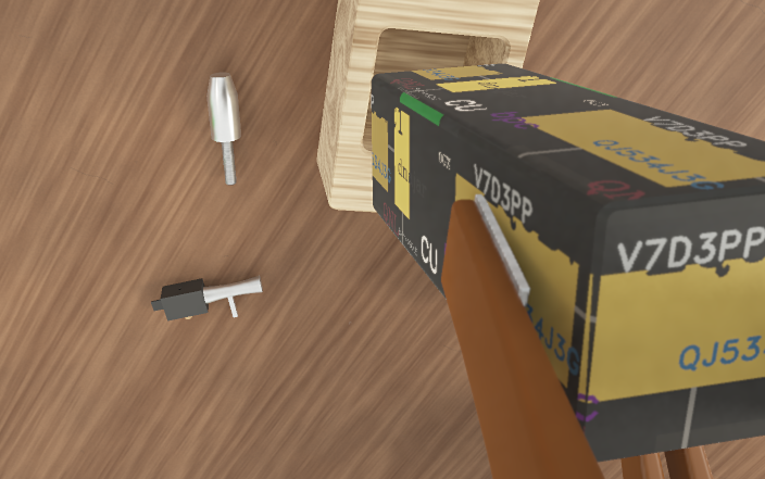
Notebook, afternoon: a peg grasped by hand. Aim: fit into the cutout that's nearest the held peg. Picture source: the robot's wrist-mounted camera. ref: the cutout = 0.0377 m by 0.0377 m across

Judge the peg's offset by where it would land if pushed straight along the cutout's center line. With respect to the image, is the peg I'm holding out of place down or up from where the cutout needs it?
down

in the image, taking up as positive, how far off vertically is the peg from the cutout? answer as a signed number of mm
-0.6 mm

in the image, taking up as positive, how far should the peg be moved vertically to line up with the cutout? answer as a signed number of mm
+0.6 mm

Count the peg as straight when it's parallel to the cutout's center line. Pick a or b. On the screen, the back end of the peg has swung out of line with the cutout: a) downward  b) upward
b

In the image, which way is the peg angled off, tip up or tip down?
Tip down

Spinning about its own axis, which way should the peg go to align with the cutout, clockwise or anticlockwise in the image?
It should go clockwise.

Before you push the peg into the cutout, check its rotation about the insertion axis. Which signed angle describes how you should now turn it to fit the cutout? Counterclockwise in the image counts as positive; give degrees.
-9°

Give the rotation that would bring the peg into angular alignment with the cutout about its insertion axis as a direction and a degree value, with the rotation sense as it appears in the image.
clockwise 9 deg

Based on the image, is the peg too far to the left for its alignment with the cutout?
Yes

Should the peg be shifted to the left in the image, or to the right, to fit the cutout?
It should be shifted to the right.

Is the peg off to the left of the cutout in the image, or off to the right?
It's off to the left.

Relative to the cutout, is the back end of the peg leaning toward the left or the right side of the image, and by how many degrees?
Toward the right side, 5 degrees

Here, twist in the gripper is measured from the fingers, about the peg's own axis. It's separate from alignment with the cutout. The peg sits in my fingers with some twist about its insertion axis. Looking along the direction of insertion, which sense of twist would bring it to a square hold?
Clockwise

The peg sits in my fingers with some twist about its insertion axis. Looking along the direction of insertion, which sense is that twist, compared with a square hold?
Counterclockwise

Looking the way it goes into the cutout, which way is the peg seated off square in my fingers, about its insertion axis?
Counterclockwise
